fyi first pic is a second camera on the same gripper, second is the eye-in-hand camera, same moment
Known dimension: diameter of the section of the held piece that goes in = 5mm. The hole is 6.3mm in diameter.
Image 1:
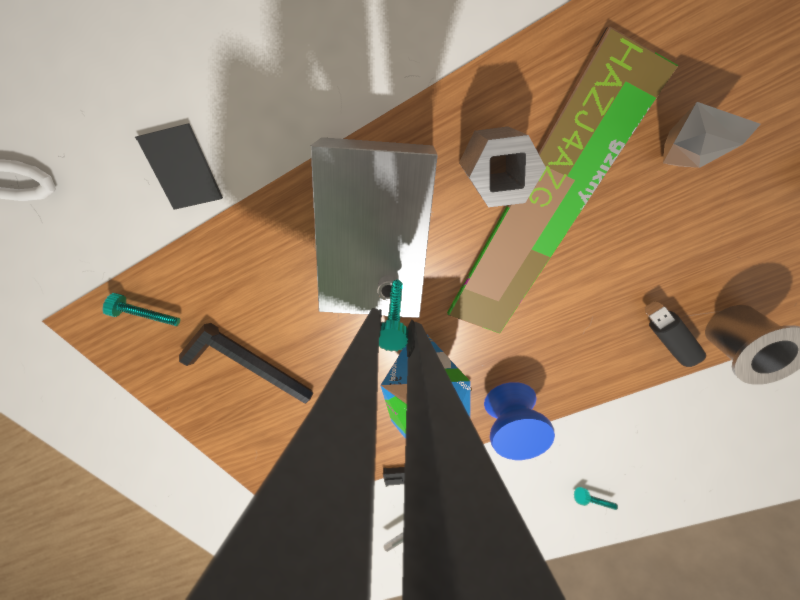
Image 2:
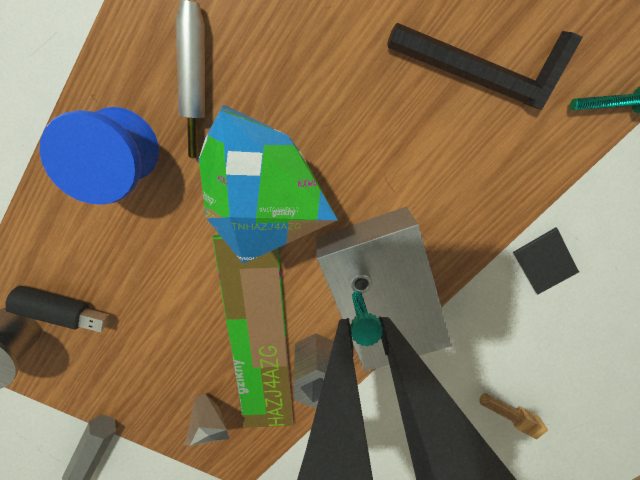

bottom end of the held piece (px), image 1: [397, 283]
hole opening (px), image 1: [388, 291]
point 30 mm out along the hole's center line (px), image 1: [386, 331]
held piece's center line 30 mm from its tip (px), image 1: [392, 332]
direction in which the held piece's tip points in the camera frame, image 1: [0.06, -0.64, 0.77]
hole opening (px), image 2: [361, 284]
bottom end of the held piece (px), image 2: [357, 295]
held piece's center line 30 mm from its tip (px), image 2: [365, 327]
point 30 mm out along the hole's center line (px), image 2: [371, 326]
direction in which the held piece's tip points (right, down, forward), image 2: [-0.02, -0.27, 0.96]
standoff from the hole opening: 1 mm
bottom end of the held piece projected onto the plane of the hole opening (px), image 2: [356, 295]
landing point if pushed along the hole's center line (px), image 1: [397, 283]

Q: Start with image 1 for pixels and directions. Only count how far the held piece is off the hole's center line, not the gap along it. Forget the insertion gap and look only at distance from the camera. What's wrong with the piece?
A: Too close to the camera.

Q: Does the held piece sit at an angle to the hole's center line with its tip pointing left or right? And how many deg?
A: right, 3 deg

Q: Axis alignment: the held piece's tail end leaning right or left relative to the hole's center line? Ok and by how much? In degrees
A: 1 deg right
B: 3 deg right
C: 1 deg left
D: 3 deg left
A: D

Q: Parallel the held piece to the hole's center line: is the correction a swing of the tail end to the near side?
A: yes

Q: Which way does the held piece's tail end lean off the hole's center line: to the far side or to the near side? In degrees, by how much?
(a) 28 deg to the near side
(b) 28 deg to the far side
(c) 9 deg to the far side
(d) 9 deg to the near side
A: c
